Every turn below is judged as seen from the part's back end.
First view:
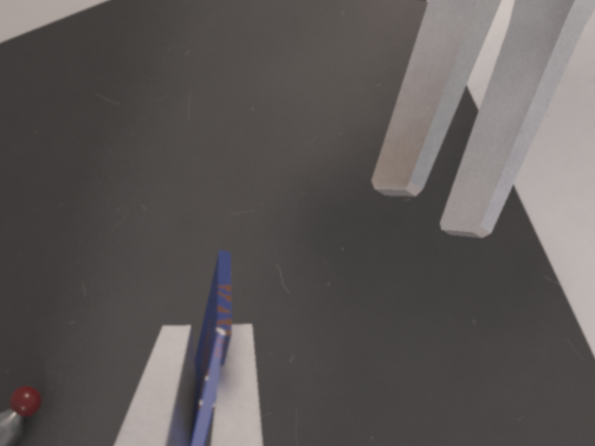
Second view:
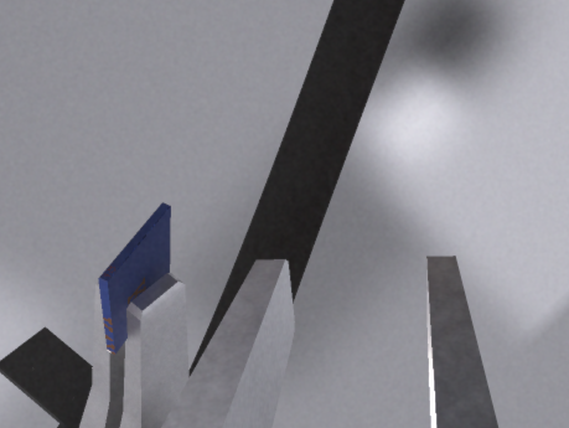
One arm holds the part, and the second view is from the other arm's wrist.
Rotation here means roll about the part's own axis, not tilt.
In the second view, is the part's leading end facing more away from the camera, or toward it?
Toward
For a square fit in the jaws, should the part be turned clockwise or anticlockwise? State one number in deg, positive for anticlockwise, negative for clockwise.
14
